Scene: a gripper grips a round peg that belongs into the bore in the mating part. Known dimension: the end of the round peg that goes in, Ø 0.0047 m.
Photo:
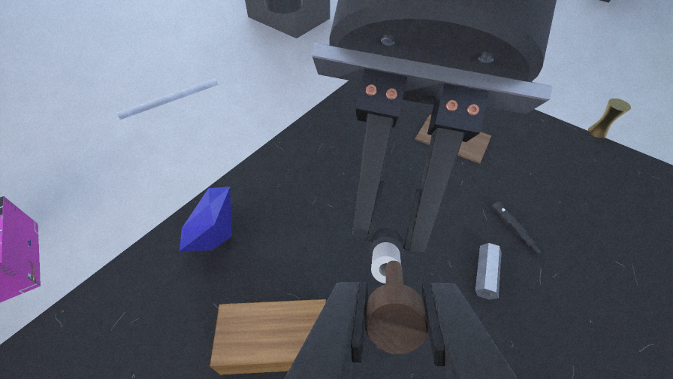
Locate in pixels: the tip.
x=393, y=267
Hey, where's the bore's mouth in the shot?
x=386, y=269
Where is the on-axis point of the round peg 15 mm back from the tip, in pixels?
x=394, y=294
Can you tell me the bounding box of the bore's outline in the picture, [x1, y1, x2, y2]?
[378, 263, 393, 276]
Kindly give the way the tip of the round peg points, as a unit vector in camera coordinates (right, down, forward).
[0.15, -0.25, 0.96]
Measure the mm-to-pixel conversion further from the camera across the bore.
2.6
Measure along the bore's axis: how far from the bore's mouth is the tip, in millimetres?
17 mm
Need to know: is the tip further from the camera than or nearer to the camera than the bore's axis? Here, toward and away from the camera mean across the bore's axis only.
Nearer
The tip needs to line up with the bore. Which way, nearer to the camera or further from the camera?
Further
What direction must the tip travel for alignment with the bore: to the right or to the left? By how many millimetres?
Left, 2 mm
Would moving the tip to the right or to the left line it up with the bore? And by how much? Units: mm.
Left, 2 mm
